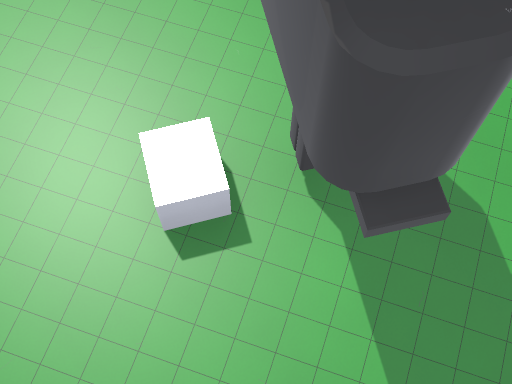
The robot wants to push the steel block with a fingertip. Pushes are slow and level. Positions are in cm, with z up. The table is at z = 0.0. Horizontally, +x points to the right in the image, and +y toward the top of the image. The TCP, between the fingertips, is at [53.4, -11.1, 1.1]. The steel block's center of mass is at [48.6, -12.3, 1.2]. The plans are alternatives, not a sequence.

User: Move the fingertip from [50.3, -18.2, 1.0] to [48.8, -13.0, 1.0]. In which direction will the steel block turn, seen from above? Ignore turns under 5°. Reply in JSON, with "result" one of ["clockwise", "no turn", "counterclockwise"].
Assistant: {"result": "no turn"}

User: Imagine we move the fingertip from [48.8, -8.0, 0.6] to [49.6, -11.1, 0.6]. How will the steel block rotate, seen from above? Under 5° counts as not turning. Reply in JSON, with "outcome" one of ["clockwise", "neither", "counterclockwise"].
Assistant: {"outcome": "clockwise"}

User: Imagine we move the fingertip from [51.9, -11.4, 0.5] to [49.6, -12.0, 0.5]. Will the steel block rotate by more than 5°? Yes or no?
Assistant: No

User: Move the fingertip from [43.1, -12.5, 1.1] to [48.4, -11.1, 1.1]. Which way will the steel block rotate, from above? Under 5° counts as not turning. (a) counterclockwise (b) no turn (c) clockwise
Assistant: c

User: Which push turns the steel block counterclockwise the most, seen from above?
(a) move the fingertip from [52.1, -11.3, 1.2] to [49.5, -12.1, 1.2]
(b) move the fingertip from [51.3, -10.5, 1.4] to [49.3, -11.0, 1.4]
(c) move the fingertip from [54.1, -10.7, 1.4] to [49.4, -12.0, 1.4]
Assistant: (b)

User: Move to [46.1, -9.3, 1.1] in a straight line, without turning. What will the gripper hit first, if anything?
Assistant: The steel block
